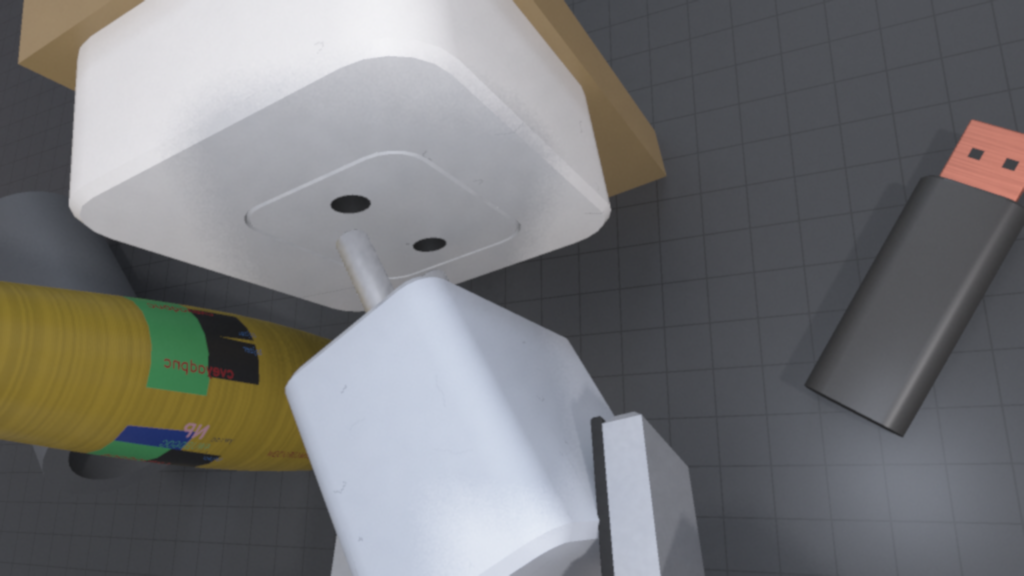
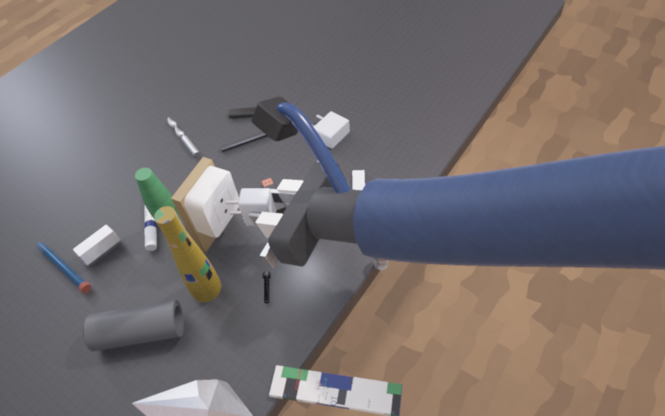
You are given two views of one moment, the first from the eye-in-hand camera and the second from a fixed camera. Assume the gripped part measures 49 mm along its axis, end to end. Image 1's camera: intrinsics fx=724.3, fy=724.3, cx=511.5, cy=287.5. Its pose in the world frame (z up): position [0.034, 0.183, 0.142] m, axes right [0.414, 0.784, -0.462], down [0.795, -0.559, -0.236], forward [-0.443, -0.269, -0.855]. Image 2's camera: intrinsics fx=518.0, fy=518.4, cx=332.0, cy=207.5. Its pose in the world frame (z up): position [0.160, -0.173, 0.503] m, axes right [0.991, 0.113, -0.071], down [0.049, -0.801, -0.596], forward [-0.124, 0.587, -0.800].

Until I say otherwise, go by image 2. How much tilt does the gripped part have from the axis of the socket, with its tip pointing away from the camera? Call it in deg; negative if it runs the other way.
-10
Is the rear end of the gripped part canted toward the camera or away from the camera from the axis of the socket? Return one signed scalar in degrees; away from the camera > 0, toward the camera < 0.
+10
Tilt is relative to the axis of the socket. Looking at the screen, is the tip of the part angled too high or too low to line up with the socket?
Too low
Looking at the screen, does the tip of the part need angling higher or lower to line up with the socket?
Higher
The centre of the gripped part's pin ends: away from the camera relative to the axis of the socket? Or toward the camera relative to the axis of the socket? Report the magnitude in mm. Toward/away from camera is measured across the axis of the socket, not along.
0 mm
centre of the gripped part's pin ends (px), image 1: (393, 259)
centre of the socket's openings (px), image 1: (393, 226)
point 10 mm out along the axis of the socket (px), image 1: (400, 289)
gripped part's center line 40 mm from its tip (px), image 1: (520, 512)
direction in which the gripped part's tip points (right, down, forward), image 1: [-0.45, -0.76, 0.47]
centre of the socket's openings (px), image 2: (223, 205)
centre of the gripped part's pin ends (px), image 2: (227, 207)
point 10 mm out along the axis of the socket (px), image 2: (231, 208)
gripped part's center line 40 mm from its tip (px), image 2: (264, 207)
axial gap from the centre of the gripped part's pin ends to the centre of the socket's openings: 5 mm
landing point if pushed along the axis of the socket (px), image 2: (223, 206)
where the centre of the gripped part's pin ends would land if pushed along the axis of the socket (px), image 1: (390, 226)
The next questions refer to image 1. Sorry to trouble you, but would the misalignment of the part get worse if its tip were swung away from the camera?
Yes
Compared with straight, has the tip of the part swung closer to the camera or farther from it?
farther
